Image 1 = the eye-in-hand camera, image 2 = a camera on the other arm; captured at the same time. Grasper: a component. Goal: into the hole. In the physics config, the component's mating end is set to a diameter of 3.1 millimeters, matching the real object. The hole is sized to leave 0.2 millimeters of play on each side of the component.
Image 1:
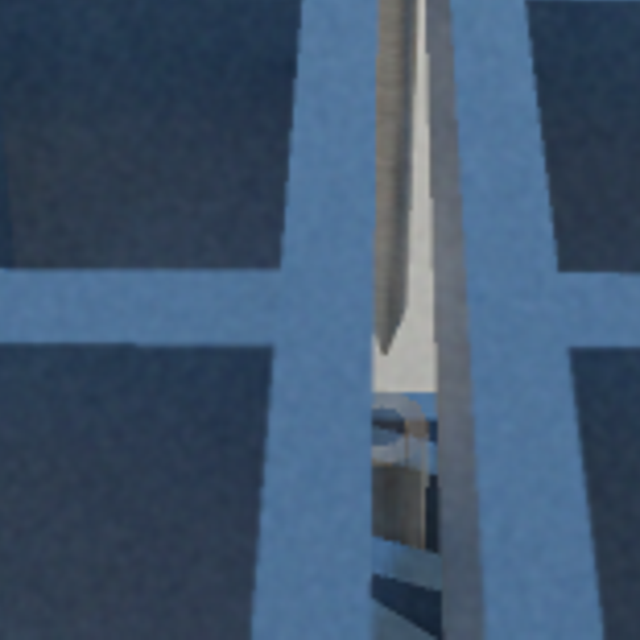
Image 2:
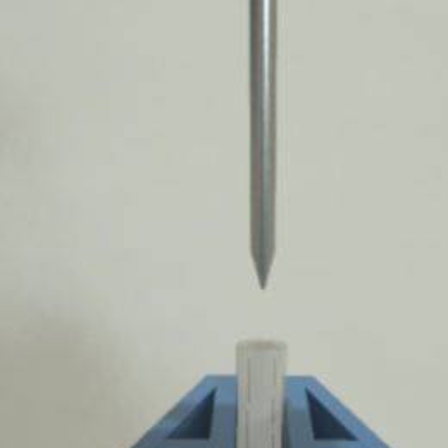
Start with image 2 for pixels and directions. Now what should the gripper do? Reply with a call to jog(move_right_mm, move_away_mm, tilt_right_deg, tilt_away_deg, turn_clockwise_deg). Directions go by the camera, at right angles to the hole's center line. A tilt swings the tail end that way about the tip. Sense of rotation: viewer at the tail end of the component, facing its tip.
jog(0.0, 0.1, 1, 1, 0)
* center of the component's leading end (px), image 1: (384, 352)
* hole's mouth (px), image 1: (382, 426)
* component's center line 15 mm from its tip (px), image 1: (389, 189)
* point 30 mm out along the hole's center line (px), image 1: (383, 90)
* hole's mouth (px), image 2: (261, 344)
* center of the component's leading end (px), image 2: (263, 289)
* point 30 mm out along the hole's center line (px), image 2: (266, 90)
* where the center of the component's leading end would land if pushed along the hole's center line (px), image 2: (262, 344)
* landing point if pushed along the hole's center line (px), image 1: (384, 426)
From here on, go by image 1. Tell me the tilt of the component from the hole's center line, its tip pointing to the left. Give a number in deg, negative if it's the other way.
1
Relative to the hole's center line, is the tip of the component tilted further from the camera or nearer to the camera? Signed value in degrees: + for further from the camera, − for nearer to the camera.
1
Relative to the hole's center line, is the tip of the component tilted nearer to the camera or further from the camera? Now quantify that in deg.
1 degree further
